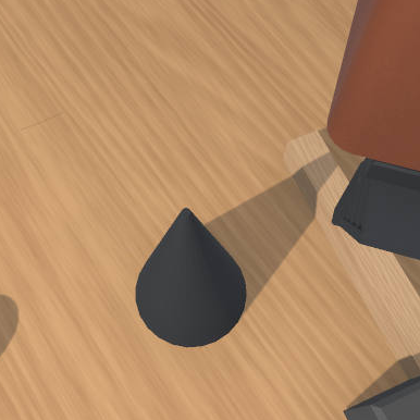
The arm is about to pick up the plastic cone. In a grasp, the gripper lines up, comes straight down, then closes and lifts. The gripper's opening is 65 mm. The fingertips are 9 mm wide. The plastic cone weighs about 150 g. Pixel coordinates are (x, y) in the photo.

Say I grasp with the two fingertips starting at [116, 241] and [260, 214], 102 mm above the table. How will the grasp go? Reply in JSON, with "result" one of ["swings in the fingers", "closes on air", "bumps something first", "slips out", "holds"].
{"result": "holds"}
